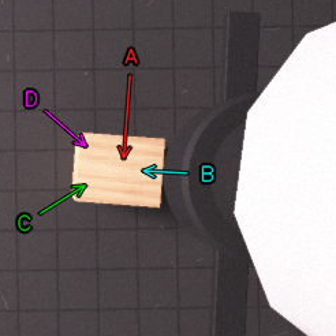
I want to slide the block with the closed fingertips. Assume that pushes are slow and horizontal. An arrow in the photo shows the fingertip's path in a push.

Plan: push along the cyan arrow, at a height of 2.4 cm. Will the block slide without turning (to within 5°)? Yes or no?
Yes
